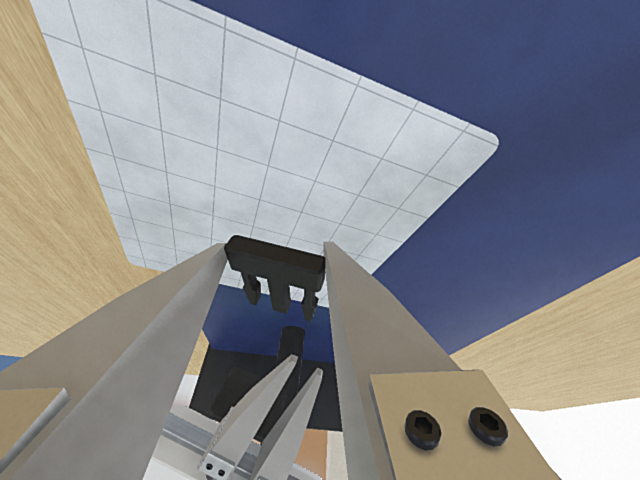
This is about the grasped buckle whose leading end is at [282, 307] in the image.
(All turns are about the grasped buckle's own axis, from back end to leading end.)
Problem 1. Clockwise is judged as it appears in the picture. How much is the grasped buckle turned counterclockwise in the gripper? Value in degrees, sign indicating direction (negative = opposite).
-19
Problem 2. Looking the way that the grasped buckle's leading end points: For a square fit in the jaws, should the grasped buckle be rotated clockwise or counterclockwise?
counterclockwise
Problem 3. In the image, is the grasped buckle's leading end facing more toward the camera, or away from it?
away
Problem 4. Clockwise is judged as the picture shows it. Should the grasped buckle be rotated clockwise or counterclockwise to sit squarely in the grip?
counterclockwise
